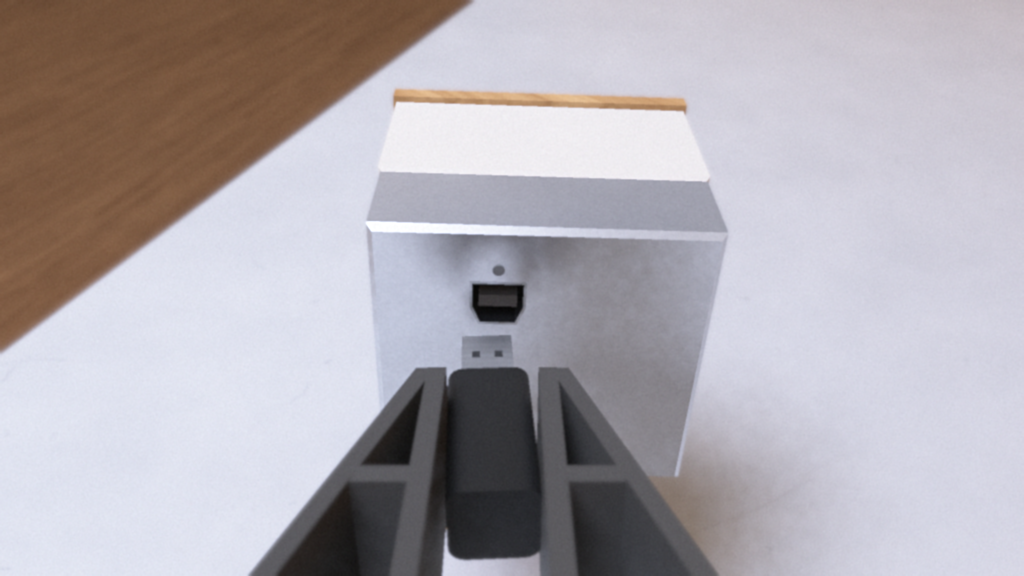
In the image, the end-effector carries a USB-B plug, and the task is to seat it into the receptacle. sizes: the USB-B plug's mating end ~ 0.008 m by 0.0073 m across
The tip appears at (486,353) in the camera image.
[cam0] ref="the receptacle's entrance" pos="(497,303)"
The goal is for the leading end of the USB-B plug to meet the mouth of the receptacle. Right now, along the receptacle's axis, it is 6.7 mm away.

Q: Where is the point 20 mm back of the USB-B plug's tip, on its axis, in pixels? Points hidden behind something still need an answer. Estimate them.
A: (490,430)
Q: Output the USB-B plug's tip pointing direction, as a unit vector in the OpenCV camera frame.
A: [-0.05, -0.48, 0.88]
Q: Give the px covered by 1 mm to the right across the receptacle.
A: 6.0
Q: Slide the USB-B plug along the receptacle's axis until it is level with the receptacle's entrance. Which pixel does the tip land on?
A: (487,329)
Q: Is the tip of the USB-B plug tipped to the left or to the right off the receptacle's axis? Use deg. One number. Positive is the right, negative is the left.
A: -3
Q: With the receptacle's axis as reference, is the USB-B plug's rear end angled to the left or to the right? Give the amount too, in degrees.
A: 3° right
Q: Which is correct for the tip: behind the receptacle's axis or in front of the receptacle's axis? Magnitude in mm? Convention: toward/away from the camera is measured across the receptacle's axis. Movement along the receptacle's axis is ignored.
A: 5.5 mm behind
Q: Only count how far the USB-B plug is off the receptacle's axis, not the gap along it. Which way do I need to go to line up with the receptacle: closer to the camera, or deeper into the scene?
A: Closer to the camera.
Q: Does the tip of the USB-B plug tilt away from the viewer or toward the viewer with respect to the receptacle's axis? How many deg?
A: 6° away
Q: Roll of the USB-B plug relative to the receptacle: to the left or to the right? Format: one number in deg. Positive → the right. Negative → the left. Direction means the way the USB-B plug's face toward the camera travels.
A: -2
